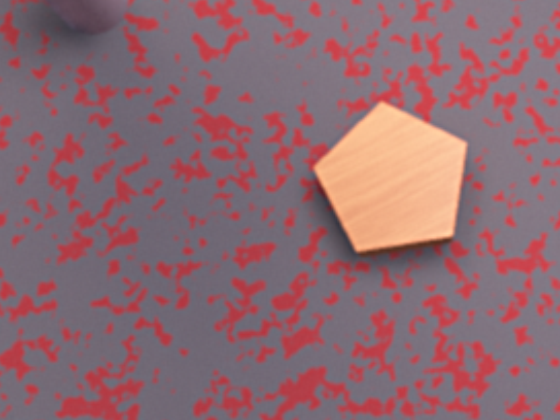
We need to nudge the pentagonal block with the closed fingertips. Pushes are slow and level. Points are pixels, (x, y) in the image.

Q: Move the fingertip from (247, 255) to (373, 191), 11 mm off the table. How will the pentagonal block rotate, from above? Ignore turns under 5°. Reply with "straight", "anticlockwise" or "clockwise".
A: straight

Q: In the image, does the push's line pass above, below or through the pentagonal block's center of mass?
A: Through it

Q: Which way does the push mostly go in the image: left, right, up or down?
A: right
